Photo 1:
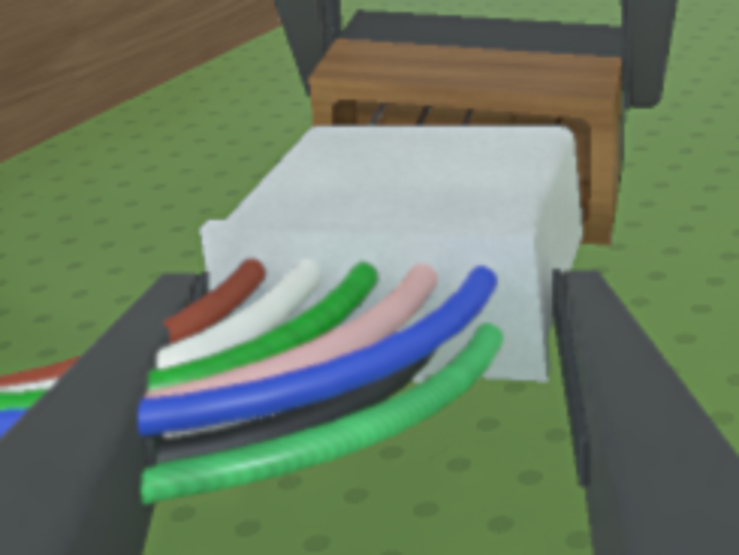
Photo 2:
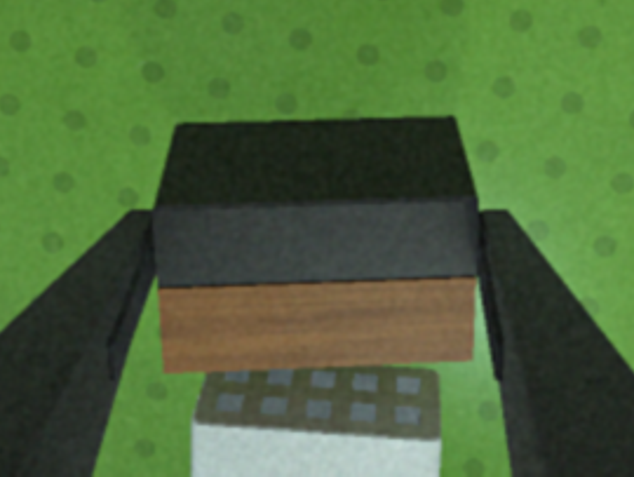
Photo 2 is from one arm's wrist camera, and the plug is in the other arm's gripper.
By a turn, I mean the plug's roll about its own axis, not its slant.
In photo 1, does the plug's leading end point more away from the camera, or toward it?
Away
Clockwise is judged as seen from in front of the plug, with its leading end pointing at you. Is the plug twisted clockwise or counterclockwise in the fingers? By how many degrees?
Clockwise, 5.1°
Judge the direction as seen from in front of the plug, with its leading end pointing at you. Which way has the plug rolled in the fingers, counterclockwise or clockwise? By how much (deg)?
Clockwise, 5.1°
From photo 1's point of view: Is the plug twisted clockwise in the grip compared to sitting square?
No
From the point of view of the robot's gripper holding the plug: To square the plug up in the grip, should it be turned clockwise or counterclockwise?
Clockwise
